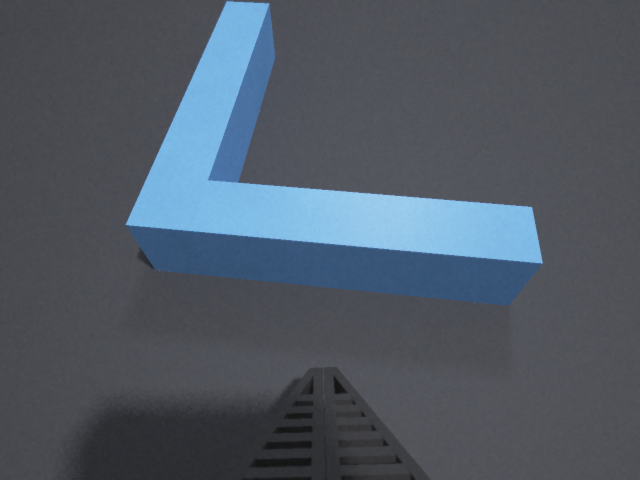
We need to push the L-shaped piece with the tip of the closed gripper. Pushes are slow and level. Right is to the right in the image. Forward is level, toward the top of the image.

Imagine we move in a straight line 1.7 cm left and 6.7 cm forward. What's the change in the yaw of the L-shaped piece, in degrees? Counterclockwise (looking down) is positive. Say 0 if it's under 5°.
0

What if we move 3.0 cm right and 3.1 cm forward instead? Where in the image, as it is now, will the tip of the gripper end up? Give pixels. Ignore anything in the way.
(410, 295)
